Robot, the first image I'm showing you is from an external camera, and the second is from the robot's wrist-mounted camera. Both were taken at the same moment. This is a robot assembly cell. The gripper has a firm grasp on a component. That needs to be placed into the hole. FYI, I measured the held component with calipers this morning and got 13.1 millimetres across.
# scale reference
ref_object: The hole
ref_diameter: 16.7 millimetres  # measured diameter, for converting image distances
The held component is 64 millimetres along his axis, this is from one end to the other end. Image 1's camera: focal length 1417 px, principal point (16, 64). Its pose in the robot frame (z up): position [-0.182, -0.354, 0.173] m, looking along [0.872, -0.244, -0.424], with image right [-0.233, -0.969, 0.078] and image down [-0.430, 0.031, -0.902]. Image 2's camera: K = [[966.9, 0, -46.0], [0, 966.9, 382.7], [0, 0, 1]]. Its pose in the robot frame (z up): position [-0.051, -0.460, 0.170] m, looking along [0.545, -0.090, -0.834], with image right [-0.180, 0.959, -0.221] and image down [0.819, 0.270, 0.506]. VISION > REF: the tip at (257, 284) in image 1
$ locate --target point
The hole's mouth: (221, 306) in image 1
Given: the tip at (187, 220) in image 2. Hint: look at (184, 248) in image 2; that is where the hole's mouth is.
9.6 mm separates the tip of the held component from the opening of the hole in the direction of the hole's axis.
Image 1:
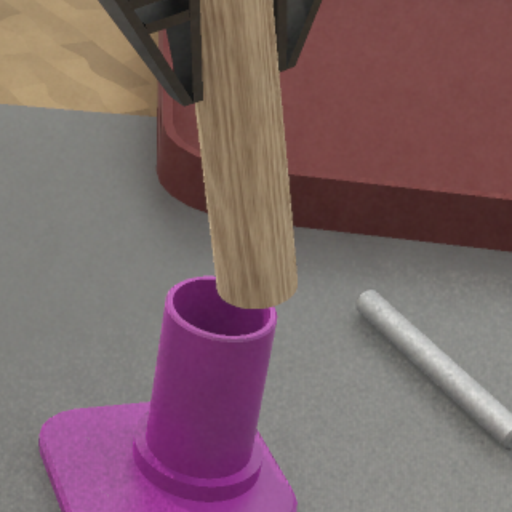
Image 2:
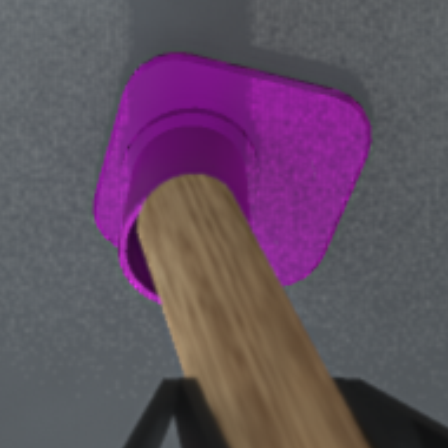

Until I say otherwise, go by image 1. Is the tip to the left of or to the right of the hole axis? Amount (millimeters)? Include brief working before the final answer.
Tip at (257, 284), hole at (221, 306)
Gap along the axis ≈ 9.6 mm
Pushed straight in, it lands at (248, 333)
Its miss has a component of 31.3 px to the right
Scale that way ≈ 6.05 px/mm
Offset = 31.3 / 6.05 = 5.2 mm
Answer: Right, 5.2 mm

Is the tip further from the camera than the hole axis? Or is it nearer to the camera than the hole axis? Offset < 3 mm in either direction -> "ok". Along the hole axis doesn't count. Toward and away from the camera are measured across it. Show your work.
Image 1: tip at (257, 284), hole at (221, 306)
Image 2: tip at (187, 220), hole at (184, 248)
Let g be the gap along the axis, d the offset away from image 1's camera, and s the offset to the right in image 1
s ≈ 5.2 mm
In image 1 it looks 4.5 mm out along the axis: 0.83 g + 0.55 d - 0.01 s = 4.5
In image 2 it looks 0.2 mm across the axis (right is positive): -0.66 d - 0.75 s = 0.2
Solving: g = 9.6 mm, d = -6.2 mm
Answer: Nearer

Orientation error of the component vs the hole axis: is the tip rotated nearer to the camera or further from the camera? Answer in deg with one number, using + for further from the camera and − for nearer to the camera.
4
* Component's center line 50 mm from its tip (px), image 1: (228, 7)
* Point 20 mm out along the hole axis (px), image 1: (238, 205)
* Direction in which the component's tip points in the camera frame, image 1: [0.16, 0.89, 0.43]
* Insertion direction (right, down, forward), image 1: [-0.08, 0.90, 0.42]
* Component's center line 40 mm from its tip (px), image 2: (266, 405)
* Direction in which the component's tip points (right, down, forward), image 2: [0.00, -0.59, 0.81]
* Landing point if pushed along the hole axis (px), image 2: (188, 195)

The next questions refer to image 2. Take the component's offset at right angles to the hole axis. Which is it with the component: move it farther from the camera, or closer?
Move it farther from the camera, 8.0 mm.

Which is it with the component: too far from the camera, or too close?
Too close to the camera, 8.0 mm.
